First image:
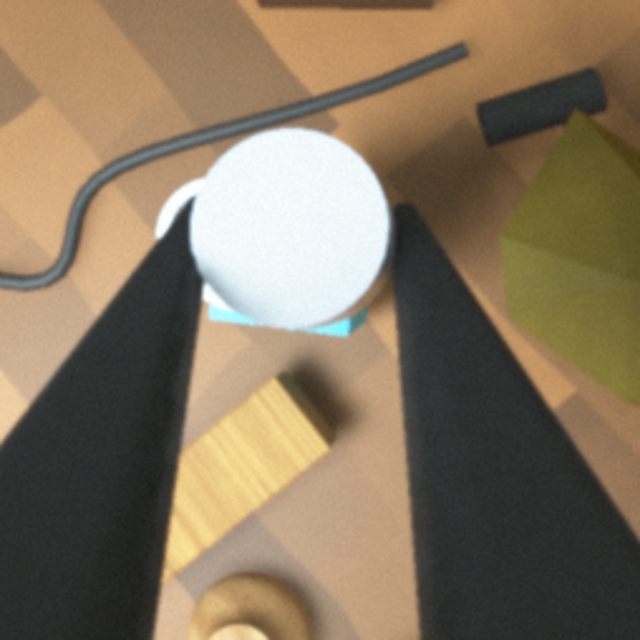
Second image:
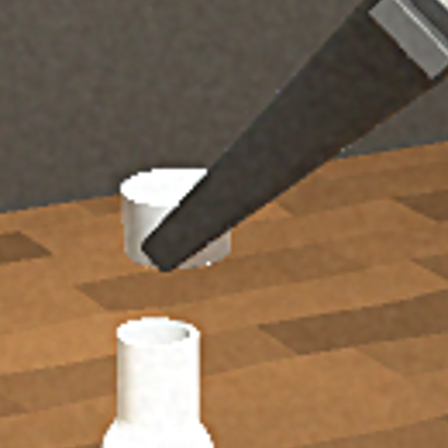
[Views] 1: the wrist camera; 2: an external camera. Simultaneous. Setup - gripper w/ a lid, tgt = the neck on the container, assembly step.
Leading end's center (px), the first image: (308, 240)
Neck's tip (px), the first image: (214, 235)
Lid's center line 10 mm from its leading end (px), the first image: (294, 231)
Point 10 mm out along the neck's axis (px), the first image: (198, 231)
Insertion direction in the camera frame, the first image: [0.12, 0.08, 0.99]
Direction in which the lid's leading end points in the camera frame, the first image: [0.18, 0.13, 0.98]
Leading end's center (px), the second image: (177, 250)
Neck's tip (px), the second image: (157, 332)
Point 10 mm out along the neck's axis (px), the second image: (158, 287)
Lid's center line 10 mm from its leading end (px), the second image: (175, 206)
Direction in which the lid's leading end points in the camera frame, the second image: [0.09, 0.96, 0.25]
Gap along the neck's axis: 13 mm
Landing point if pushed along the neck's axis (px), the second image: (177, 308)
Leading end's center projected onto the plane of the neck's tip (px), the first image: (318, 245)
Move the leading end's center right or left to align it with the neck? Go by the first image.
Left
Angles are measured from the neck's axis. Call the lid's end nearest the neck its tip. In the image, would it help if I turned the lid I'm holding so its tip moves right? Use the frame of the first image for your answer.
No
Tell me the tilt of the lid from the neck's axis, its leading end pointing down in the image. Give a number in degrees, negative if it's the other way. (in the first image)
3
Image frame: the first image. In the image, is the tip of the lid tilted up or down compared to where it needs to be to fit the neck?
down
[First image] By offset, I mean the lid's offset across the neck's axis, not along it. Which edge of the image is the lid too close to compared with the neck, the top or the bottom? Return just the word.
bottom
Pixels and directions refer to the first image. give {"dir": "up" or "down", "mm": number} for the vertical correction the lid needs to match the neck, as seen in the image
{"dir": "up", "mm": 2}
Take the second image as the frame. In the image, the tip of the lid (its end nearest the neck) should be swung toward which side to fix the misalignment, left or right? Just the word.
left
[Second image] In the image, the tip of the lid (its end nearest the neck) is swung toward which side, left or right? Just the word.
right
